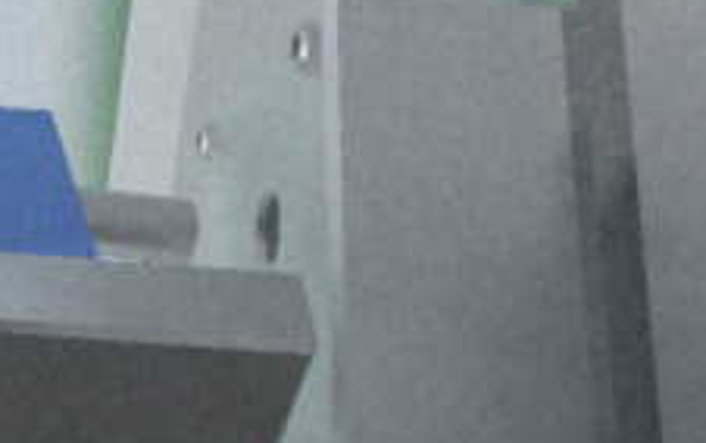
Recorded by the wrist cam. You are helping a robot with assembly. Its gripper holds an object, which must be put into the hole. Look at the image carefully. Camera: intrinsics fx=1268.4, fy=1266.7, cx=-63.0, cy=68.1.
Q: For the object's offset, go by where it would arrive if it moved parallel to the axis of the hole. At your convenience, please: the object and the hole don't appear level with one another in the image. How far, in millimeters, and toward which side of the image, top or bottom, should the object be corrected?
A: Toward the top, 1.3 mm
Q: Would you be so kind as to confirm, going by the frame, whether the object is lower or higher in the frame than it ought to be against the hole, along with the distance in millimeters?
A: Lower, 1.3 mm
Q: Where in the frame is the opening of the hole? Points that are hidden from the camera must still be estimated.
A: (267, 228)
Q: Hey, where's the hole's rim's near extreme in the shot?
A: (277, 229)
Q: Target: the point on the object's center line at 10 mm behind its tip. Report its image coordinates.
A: (112, 223)
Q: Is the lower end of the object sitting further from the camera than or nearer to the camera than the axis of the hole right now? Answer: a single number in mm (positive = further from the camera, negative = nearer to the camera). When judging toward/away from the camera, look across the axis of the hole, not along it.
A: 1.3
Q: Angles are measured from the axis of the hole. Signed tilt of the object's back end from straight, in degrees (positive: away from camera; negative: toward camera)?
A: -9°
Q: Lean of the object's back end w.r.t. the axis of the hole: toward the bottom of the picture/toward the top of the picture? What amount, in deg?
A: up, 3°
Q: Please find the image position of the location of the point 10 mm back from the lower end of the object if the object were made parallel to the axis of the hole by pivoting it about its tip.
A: (109, 226)
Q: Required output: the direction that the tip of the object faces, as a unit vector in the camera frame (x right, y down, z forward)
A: [0.98, 0.14, 0.17]
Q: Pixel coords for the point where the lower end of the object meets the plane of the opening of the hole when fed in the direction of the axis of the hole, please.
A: (264, 238)
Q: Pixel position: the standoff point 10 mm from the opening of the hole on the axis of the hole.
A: (191, 223)
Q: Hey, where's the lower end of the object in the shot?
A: (185, 232)
